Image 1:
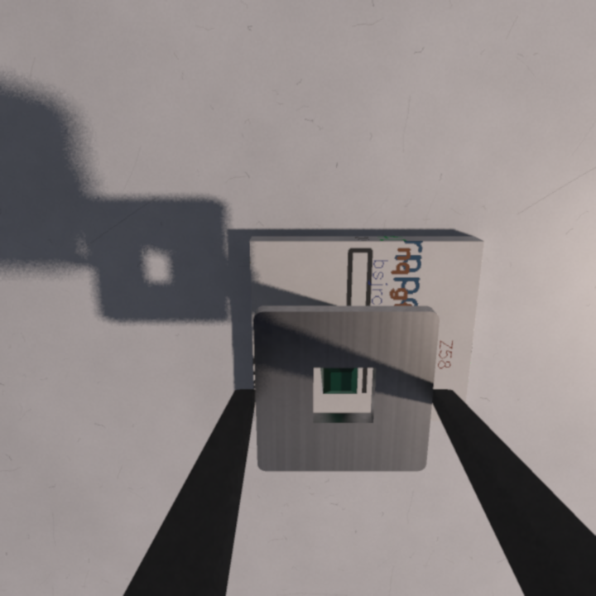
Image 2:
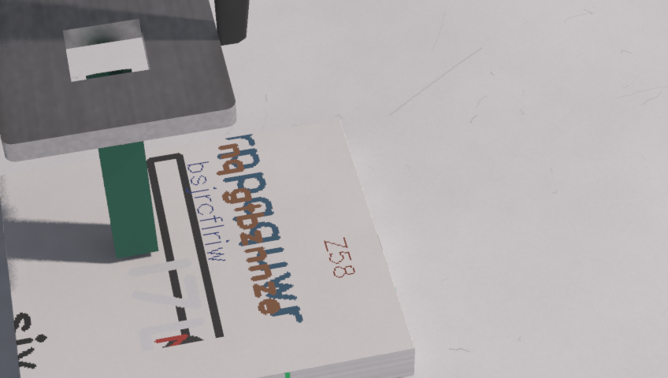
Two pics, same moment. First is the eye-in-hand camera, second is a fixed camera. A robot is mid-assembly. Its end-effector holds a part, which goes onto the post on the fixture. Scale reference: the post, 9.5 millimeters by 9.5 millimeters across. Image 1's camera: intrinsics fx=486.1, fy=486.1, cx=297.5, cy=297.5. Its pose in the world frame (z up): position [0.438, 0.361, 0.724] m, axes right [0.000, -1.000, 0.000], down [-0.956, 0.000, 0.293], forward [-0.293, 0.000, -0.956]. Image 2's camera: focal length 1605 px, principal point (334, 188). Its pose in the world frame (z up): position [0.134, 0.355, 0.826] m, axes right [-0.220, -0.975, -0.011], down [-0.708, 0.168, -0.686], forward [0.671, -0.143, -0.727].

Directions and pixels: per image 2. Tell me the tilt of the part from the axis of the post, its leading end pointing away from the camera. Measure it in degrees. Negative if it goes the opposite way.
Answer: 0
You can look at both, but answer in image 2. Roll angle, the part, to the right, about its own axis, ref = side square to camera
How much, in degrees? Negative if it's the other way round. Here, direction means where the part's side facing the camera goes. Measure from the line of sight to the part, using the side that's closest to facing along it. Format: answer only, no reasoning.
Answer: 1
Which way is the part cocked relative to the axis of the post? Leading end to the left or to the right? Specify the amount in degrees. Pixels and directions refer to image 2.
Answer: 0°
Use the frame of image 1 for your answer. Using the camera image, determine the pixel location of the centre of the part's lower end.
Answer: (342, 386)
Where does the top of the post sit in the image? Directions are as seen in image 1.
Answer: (341, 381)
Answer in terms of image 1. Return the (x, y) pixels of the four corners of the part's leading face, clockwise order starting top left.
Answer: (254, 305), (434, 305), (421, 459), (258, 459)
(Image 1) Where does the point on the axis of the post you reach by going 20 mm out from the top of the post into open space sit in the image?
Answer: (348, 421)
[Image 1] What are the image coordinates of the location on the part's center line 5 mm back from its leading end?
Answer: (344, 395)
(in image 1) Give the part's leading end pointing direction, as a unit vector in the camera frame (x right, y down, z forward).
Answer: [0.00, -0.29, 0.96]
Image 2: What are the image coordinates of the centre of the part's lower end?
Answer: (108, 68)
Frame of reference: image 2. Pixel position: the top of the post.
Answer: (110, 80)
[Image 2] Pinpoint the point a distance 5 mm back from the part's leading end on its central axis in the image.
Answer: (105, 49)
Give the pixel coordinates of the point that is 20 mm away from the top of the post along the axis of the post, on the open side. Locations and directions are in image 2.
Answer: (98, 4)
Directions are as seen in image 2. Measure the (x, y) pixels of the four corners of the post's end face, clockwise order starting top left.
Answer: (95, 73), (122, 69), (126, 87), (98, 92)
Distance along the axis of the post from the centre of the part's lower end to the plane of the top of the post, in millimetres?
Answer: 3 mm
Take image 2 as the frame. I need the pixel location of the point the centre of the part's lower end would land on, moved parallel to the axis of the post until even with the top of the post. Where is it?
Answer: (110, 79)
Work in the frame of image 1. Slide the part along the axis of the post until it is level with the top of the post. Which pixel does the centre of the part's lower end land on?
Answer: (341, 381)
